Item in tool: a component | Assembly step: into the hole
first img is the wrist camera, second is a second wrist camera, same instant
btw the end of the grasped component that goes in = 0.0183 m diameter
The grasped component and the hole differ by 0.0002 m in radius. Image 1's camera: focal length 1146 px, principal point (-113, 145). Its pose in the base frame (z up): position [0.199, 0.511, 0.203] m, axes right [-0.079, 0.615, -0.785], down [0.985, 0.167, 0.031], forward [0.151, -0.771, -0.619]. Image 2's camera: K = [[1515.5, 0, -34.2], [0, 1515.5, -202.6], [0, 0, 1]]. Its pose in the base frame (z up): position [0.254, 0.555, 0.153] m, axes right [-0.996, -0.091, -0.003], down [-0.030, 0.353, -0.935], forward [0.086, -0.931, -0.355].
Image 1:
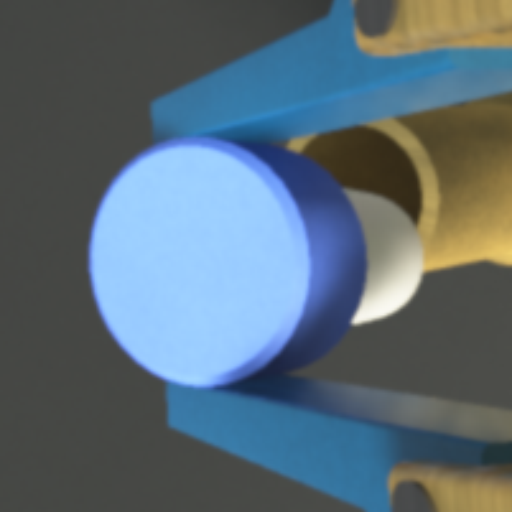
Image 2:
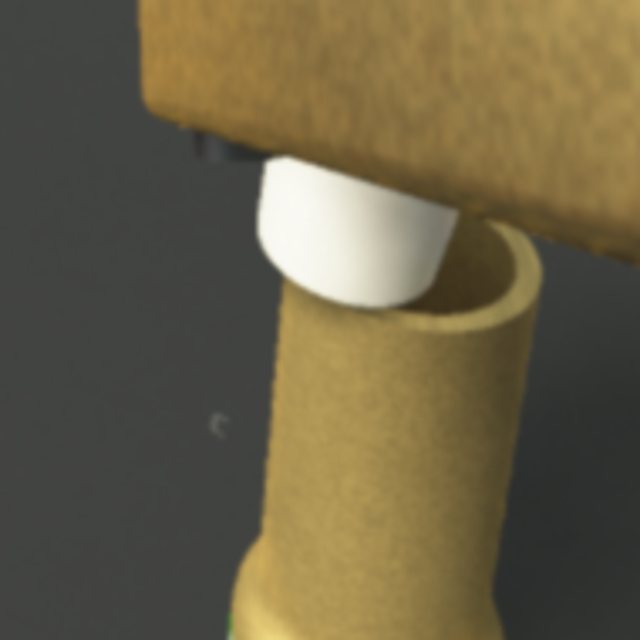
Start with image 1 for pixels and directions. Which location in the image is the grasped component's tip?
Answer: (358, 255)

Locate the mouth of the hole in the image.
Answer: (352, 195)

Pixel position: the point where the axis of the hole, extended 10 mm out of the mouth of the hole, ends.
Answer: (309, 199)

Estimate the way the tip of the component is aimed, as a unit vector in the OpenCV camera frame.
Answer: [0.72, 0.05, 0.69]

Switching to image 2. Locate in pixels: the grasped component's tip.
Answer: (346, 241)

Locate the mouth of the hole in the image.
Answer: (412, 248)

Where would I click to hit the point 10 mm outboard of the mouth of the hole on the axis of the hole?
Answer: (423, 157)

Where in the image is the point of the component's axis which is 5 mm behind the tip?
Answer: (357, 198)

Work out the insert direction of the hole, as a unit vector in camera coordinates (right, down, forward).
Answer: [0.00, 0.93, 0.35]

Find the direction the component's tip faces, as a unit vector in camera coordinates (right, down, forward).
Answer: [-0.09, 0.90, 0.43]

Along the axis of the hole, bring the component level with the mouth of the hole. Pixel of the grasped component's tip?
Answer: (343, 270)

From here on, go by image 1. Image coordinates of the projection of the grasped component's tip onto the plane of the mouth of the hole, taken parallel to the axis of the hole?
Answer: (372, 253)

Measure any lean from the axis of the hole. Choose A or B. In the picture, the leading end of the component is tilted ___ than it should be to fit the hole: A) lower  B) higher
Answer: A

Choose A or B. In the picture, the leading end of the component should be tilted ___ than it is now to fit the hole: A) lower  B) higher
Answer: B

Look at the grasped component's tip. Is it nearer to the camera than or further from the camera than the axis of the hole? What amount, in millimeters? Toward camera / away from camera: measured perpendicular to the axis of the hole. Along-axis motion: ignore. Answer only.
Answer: Nearer, 1.2 mm

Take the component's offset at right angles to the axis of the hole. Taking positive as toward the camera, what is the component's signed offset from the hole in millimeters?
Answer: +1.2 mm

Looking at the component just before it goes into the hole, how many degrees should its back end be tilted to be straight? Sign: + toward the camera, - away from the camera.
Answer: -6°
